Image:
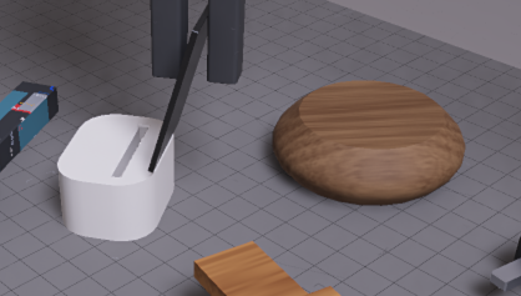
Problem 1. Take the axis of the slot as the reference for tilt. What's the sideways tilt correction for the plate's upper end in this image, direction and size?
Left, 16°
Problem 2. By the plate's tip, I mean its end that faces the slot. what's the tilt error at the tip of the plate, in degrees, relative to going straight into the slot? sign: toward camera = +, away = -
-5°
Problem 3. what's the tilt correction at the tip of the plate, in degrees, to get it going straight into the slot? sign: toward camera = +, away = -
+5°
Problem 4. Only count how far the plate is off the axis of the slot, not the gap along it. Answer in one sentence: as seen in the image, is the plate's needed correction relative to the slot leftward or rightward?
Its needed correction is leftward.
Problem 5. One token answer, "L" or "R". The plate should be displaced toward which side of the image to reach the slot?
L
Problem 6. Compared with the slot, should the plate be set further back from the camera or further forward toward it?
Further back
